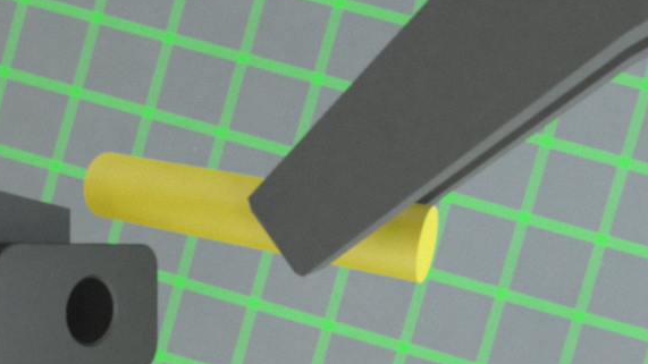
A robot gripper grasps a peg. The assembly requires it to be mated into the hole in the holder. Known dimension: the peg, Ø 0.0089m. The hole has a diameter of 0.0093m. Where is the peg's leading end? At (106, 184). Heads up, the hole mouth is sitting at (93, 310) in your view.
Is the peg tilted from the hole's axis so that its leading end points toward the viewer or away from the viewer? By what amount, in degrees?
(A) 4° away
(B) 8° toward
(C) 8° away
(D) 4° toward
D

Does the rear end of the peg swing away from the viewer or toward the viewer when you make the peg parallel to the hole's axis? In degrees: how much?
4° toward

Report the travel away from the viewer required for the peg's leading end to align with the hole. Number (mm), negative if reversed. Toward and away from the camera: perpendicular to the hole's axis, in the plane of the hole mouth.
+1

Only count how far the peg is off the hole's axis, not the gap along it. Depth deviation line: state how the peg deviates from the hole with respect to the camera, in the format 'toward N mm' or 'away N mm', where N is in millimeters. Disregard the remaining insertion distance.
toward 1 mm

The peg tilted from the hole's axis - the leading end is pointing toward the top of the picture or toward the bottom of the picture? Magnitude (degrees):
10° up

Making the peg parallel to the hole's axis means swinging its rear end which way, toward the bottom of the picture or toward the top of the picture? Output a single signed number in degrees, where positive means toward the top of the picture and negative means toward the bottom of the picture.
+10

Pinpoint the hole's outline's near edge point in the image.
(68, 313)

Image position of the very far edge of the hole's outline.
(116, 308)

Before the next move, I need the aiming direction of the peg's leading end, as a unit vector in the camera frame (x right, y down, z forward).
[-0.92, -0.19, 0.33]

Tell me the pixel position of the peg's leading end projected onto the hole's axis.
(110, 311)

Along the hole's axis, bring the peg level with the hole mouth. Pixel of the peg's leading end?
(89, 185)
